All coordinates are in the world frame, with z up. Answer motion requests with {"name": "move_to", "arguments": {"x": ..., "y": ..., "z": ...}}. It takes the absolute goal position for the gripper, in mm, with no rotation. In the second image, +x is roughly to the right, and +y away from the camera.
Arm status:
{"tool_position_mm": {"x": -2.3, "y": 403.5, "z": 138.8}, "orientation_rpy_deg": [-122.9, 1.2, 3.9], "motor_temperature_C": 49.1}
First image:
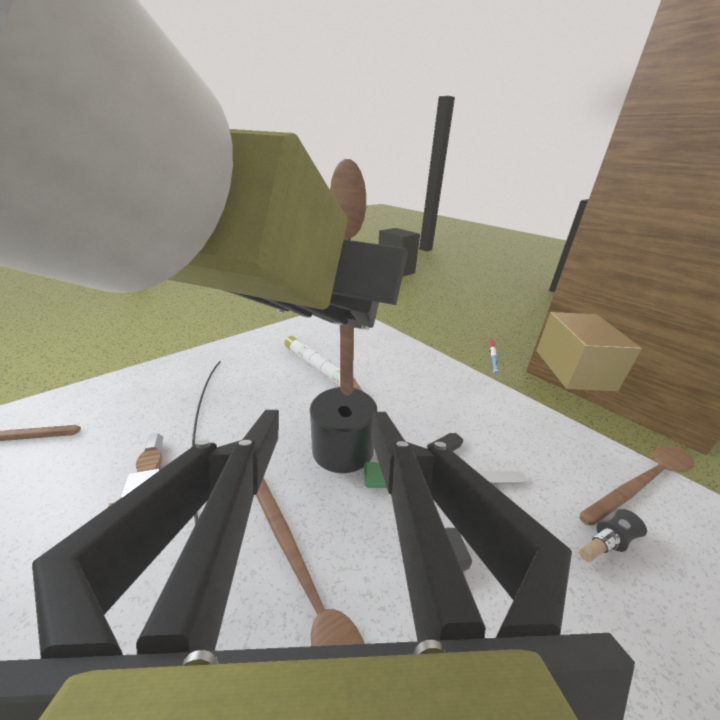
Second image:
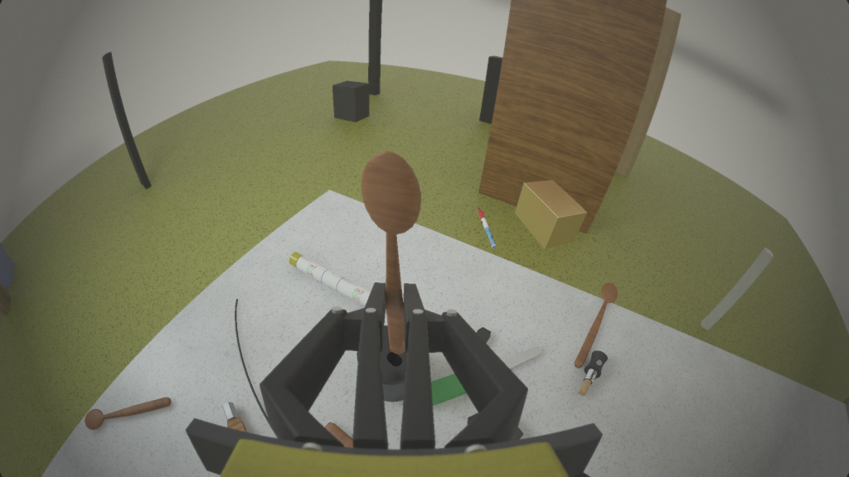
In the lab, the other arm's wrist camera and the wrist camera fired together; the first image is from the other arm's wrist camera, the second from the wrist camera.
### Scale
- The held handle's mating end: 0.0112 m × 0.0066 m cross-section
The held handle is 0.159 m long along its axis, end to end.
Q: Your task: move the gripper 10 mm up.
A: {"name": "move_to", "arguments": {"x": -2.3, "y": 403.5, "z": 148.8}}
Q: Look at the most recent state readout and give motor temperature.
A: 49.1 C
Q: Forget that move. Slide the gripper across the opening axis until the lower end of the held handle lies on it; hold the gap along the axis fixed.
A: {"name": "move_to", "arguments": {"x": -5.2, "y": 407.4, "z": 138.8}}
